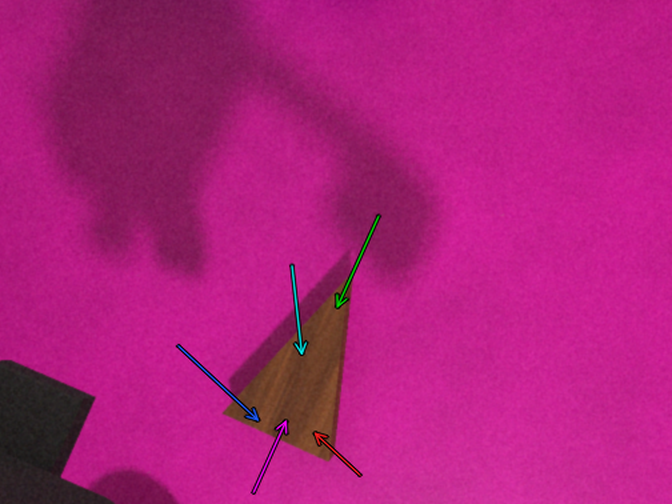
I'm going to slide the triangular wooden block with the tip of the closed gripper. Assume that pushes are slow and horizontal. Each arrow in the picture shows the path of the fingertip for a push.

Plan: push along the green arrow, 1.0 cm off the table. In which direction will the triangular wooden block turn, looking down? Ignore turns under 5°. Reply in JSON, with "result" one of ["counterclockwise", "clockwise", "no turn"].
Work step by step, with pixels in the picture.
The push goes from [378, 215] to [337, 306].
In the picture, it goes mostly down.
The center of mass is at [303, 382].
The push's line passes through the center of mass.
Pushing down, through the center of mass, slides it with almost no turn.
Answer: {"result": "no turn"}
